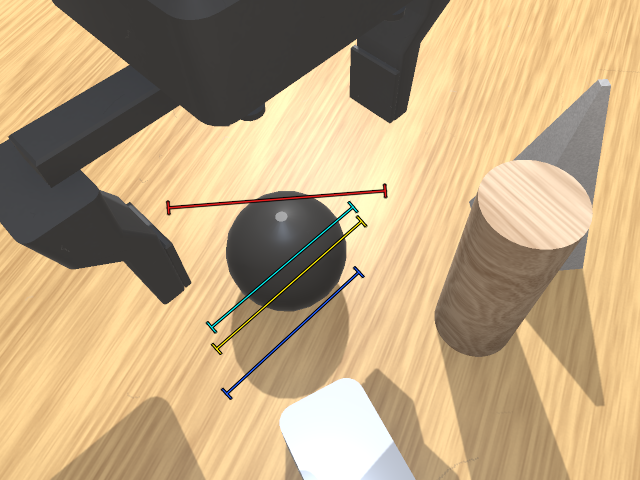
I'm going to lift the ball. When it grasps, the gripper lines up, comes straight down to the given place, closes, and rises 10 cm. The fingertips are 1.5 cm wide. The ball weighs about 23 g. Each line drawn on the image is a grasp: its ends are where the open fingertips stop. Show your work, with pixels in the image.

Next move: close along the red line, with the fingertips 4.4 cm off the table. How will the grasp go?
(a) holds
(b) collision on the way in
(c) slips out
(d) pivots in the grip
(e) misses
Open fingertips: (168, 207) and (385, 190)
Way in: clear.
Between the pads: nothing. They close 0.2 cm short of it.
Answer: e
